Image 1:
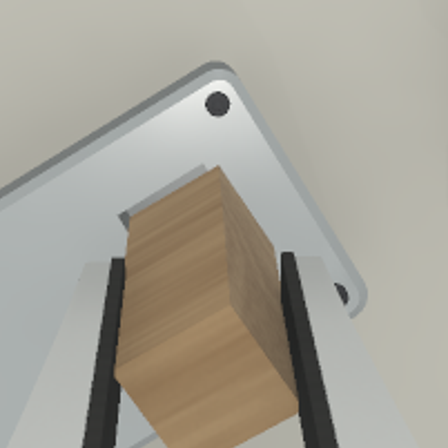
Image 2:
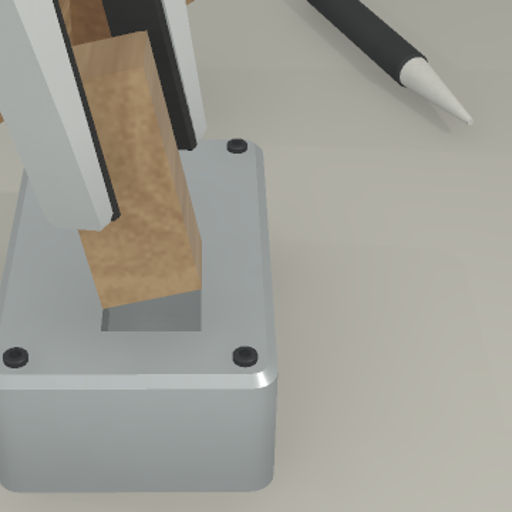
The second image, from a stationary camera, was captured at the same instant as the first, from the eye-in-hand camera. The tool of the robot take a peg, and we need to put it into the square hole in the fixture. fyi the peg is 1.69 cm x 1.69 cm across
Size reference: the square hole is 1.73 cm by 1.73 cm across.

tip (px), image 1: x=202, y=231
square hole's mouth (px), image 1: x=186, y=232
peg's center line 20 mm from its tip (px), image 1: x=204, y=301
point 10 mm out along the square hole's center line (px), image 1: x=186, y=247
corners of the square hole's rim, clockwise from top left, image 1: x=117, y=215, x=203, y=162, x=255, y=249, x=170, y=301
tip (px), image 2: x=153, y=274
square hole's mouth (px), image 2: x=152, y=300
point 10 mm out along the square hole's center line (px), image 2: x=150, y=254
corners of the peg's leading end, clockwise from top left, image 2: x=108, y=259, x=201, y=241, x=201, y=289, x=102, y=308
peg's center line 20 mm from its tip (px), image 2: x=123, y=169
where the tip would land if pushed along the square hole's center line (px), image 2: x=155, y=312
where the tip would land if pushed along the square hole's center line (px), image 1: x=201, y=219

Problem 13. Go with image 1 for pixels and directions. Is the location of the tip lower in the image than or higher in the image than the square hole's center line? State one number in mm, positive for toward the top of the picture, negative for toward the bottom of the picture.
2.2

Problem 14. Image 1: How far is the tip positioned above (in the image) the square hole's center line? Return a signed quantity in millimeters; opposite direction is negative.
2.2

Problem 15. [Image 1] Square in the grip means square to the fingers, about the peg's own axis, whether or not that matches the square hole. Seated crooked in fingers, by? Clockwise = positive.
-31°

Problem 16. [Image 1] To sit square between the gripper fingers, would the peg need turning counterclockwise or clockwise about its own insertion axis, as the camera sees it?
Clockwise

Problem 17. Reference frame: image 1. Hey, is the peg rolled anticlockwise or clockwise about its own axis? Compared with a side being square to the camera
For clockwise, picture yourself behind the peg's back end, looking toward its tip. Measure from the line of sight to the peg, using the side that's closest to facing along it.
anticlockwise

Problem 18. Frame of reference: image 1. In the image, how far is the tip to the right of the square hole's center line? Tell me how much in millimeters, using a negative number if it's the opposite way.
2.6

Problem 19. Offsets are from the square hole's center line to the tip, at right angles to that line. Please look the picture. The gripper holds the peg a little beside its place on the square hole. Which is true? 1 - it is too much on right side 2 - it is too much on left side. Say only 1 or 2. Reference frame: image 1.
1

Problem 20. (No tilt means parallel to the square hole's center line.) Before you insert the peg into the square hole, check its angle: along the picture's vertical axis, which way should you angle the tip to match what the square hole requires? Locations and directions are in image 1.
Down

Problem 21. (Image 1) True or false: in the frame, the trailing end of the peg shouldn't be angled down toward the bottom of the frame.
True

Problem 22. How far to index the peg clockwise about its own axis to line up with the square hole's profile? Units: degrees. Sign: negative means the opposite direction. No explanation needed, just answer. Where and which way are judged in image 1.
1

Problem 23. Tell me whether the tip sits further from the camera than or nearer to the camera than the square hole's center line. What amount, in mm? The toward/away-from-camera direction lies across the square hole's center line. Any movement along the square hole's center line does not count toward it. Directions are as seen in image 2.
3.4 mm nearer

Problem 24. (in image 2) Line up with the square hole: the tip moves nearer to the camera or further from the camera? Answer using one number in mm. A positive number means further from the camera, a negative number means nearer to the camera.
3.4
